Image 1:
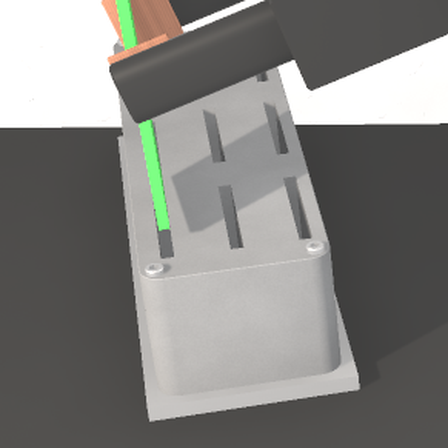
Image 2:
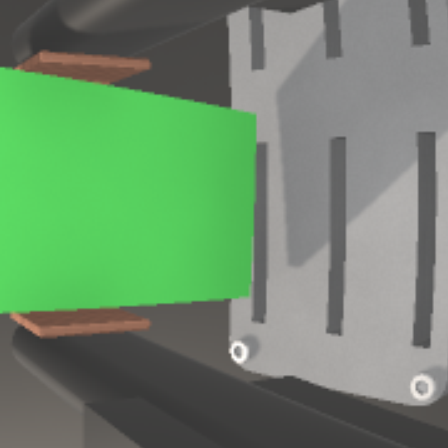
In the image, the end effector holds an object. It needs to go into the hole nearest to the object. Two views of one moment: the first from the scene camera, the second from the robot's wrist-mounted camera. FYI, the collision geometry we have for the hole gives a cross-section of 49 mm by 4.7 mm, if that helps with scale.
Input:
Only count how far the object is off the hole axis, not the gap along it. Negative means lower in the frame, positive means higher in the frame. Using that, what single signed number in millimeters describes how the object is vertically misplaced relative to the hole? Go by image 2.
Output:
+8 mm
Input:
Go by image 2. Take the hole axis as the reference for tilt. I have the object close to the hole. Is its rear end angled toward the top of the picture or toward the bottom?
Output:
Top
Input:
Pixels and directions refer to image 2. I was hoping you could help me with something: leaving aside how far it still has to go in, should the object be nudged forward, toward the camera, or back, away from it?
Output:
back
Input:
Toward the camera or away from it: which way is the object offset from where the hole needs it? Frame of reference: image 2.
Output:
Toward
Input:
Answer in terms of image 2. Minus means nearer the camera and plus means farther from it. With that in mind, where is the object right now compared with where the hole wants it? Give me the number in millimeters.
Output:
-1 mm
